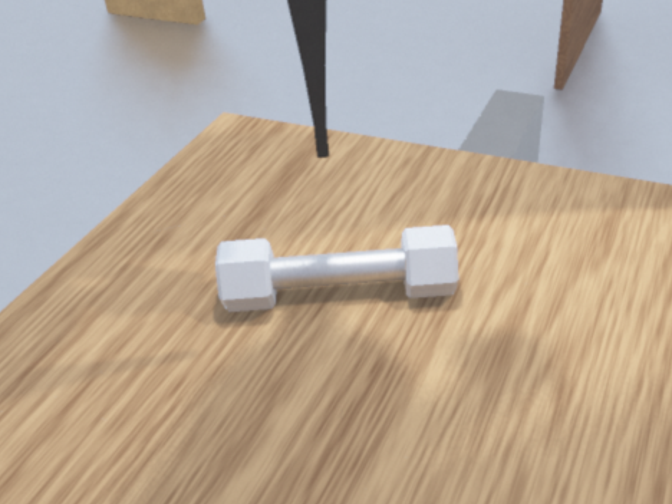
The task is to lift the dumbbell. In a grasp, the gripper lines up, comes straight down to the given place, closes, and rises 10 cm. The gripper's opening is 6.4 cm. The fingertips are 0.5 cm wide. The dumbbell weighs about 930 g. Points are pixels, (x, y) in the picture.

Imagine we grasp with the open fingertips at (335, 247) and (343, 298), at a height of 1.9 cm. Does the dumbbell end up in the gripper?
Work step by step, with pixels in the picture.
Way in: clear.
The fingers overlap it by 1.6 cm from their tips.
Width at the pads: 2.4 cm
Once gripped, the pads press on it head-on.
Weight: about 930 g
Center of mass: (338, 268), 0.1 cm horizontally from the middle of where it's gripped
The pads can hold that.
Answer: Yes.
